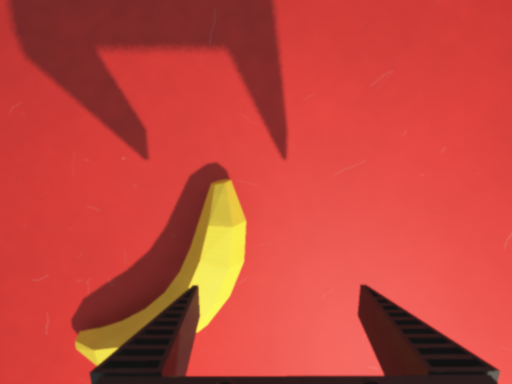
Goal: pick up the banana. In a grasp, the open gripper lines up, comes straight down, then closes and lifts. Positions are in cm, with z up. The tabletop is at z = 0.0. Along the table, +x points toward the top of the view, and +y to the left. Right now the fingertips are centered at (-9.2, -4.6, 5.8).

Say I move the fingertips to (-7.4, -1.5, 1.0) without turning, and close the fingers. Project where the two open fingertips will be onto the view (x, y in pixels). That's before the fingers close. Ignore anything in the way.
(159, 222) and (278, 222)

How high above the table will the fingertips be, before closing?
1.0 cm

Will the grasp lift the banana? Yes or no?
Yes

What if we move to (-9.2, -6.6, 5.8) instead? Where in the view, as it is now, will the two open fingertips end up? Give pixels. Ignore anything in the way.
(246, 300) and (405, 299)

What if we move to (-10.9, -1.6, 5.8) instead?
(134, 334) and (289, 333)
